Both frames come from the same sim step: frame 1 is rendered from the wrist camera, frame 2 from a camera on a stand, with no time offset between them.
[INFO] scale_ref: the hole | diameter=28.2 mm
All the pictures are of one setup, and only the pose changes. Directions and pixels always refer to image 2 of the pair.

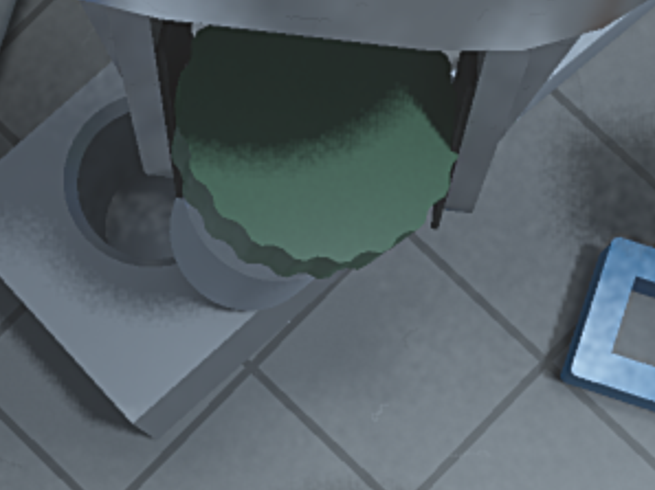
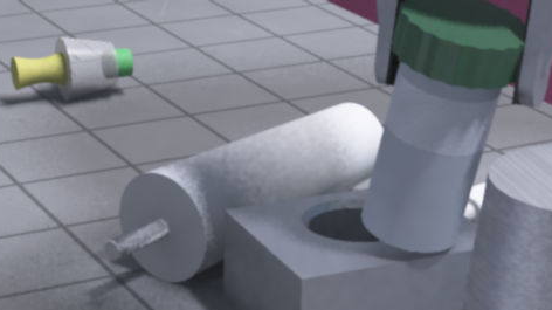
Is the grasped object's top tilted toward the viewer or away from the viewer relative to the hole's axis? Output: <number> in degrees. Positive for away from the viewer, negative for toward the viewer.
-7.6
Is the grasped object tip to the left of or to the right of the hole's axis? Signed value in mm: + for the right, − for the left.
14.0
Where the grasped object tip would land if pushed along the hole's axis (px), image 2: x=407, y=243

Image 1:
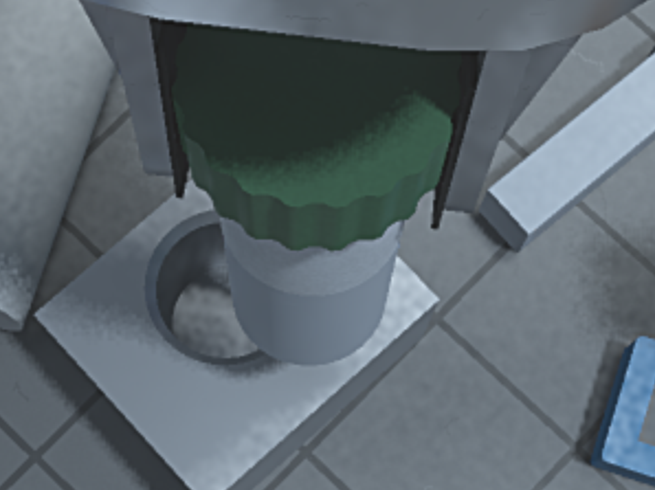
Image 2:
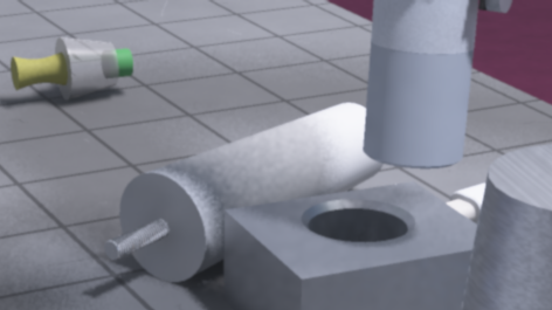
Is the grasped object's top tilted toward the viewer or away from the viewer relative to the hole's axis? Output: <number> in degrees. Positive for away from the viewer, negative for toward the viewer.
5.7
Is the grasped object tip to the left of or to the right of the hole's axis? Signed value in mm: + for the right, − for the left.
13.9
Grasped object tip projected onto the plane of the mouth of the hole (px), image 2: x=407, y=240

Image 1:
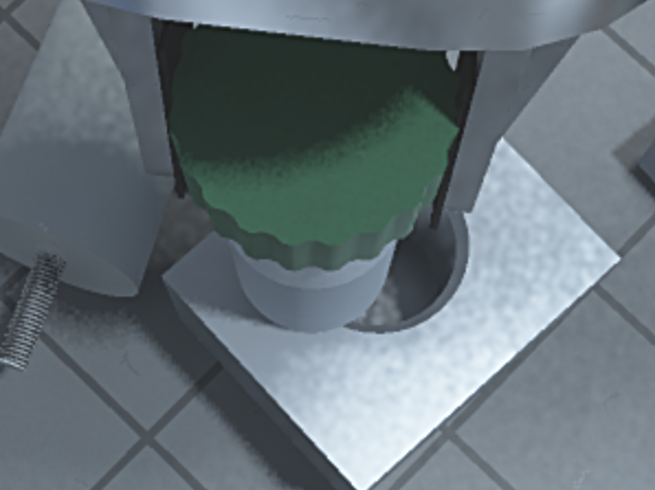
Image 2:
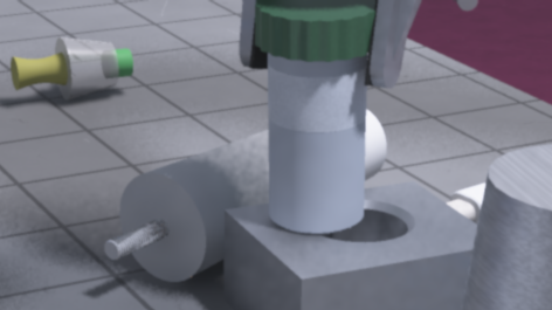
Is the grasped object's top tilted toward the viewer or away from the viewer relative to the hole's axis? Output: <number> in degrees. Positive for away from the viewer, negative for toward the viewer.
-2.3
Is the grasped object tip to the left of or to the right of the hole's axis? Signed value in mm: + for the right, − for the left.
-11.8
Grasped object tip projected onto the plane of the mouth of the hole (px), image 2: x=316, y=218

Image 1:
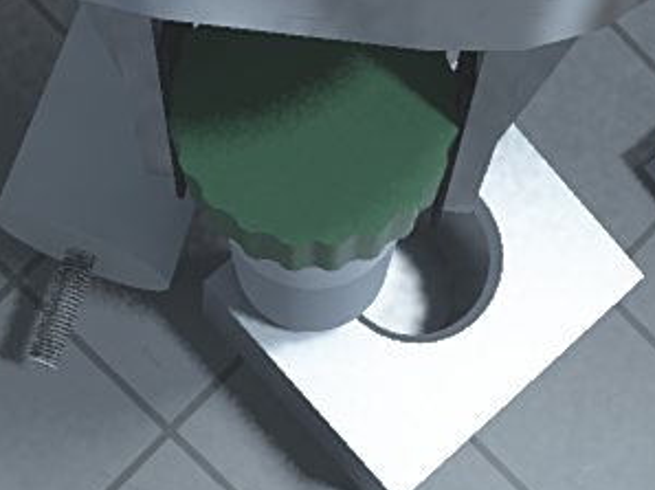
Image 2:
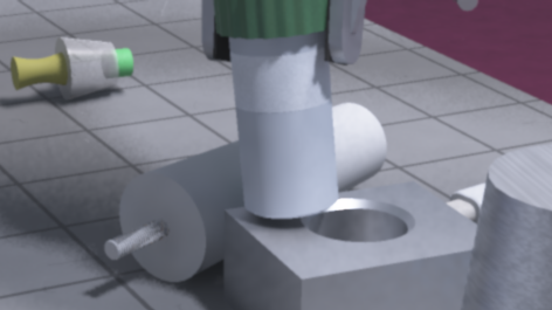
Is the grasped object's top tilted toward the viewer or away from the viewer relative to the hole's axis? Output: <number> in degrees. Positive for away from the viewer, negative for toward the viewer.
4.3
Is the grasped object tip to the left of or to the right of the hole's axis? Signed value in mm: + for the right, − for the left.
-18.9
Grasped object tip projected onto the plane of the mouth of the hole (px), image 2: x=291, y=213

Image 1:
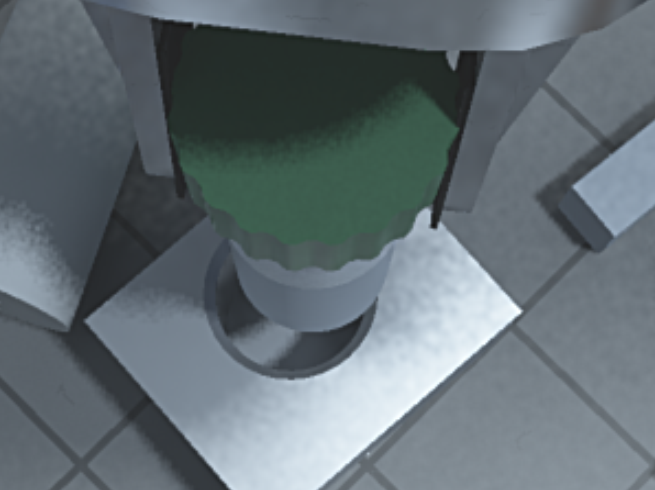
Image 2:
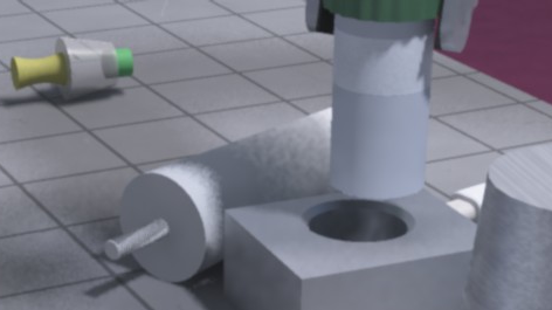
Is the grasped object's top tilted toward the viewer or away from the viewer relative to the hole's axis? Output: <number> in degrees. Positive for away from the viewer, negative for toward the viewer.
-0.5
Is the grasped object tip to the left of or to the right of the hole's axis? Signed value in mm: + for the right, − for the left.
4.7
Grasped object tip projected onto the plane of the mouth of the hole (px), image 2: x=375, y=217

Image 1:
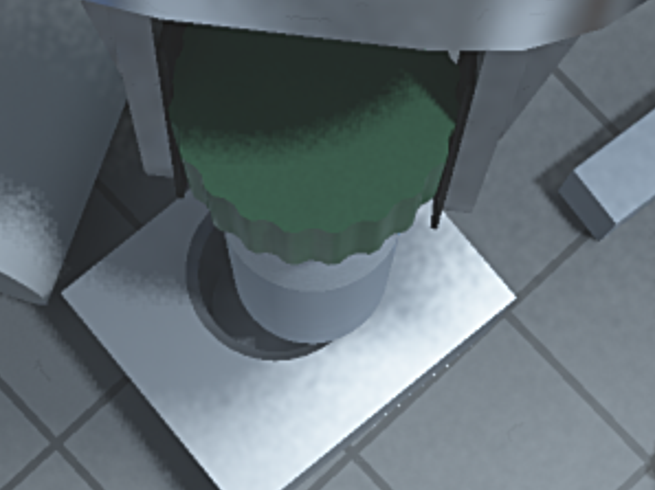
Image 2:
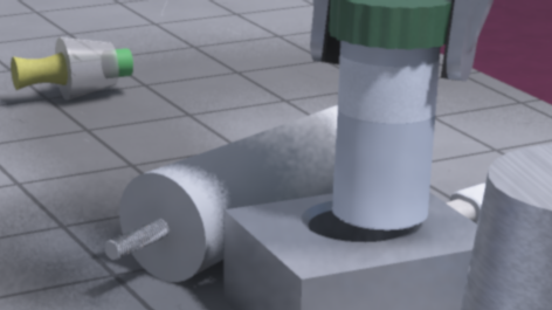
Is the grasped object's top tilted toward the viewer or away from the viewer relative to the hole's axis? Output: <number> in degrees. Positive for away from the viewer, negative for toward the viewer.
3.0
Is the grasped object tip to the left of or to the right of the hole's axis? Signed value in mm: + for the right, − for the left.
6.0
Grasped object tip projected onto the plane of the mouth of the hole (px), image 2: x=379, y=223
